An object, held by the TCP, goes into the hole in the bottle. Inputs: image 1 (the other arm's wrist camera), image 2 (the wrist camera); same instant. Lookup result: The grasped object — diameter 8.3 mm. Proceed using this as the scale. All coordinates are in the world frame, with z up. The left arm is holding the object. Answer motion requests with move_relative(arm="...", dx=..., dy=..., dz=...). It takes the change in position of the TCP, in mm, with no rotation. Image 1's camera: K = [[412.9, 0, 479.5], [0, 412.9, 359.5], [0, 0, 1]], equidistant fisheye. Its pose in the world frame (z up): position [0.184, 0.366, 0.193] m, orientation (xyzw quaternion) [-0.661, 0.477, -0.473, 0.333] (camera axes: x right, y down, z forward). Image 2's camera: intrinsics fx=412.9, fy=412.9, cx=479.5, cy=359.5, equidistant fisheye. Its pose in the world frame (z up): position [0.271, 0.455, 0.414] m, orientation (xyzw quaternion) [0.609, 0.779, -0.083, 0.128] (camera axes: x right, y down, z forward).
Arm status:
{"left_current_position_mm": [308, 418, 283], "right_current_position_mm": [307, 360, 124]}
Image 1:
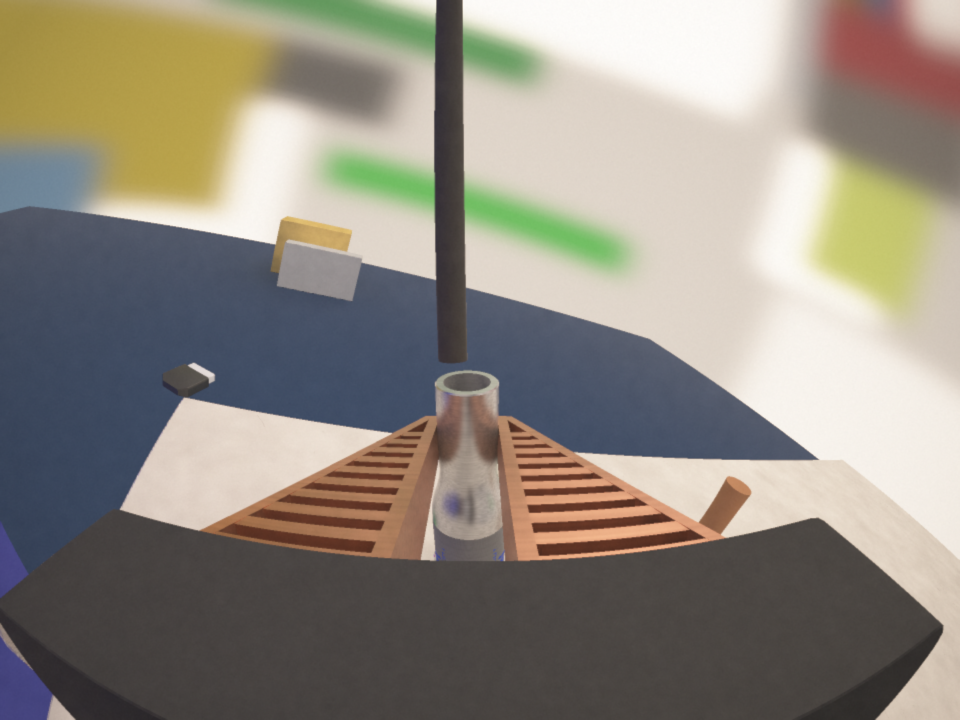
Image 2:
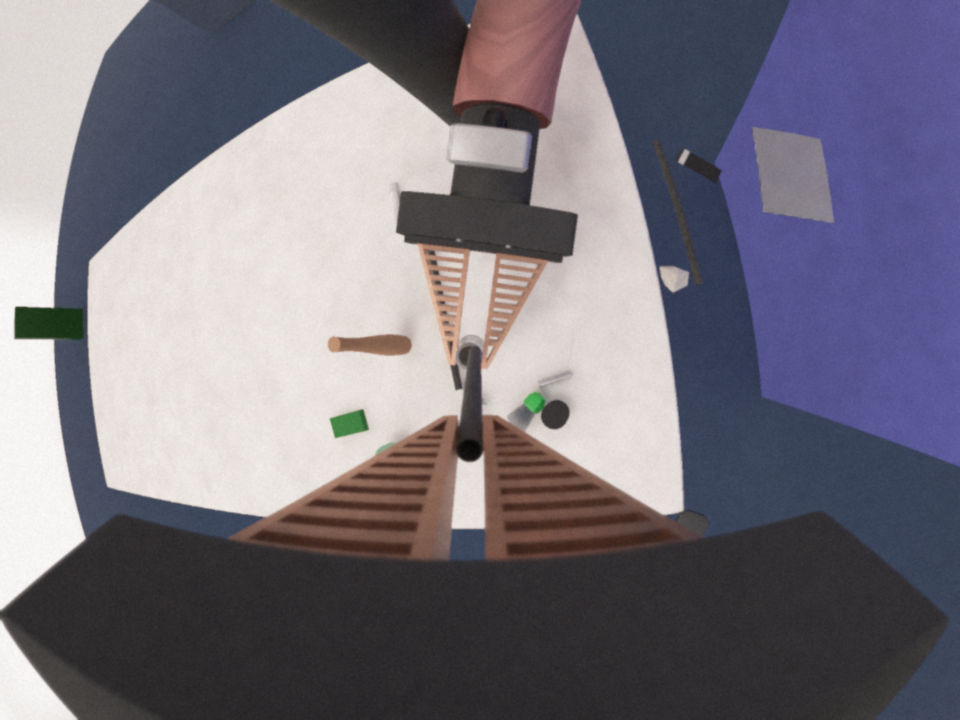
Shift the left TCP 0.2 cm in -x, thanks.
move_relative(arm="left", dx=-2, dy=0, dz=0)
